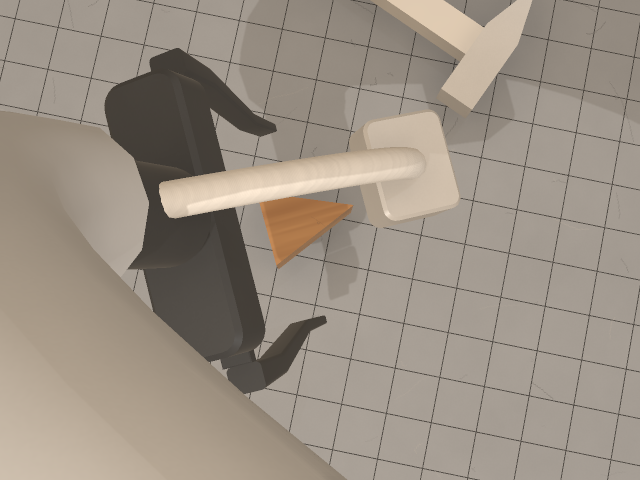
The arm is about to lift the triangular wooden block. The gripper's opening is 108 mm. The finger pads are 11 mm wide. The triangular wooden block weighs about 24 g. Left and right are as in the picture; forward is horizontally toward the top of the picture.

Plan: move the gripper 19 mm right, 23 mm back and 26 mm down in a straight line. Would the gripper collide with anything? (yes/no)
no
